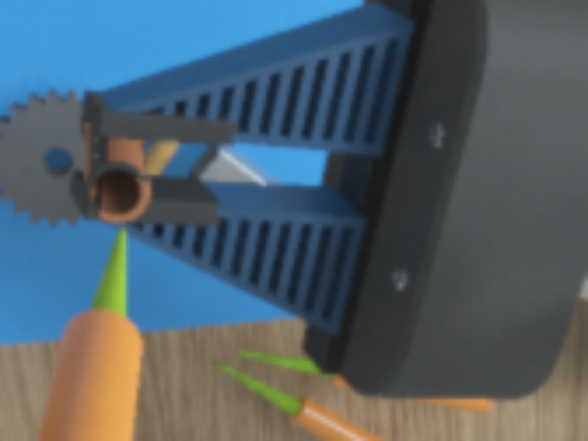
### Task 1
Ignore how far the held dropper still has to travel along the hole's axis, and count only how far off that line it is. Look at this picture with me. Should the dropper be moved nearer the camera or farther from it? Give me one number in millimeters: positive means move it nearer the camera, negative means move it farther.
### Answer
+4.2 mm

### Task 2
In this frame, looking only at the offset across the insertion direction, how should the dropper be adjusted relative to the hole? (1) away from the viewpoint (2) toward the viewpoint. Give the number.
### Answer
2

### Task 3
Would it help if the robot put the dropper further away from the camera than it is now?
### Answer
No

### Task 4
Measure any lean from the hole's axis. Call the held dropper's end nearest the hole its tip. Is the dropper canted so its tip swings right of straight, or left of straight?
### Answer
Right

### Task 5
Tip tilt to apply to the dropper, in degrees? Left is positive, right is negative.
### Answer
+5.3°
